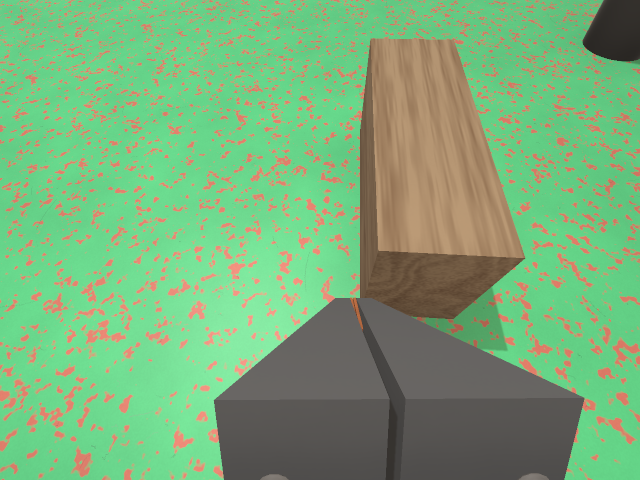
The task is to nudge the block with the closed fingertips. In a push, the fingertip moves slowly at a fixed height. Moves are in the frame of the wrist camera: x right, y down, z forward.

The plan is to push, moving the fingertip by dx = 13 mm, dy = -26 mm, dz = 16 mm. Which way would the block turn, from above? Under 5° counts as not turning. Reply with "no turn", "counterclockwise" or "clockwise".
no turn

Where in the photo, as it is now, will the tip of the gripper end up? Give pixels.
[379, 242]

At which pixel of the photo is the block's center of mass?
[409, 169]

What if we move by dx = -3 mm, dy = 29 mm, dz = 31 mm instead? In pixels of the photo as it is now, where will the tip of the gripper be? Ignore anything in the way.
[338, 360]

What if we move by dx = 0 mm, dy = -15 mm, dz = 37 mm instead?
[344, 264]
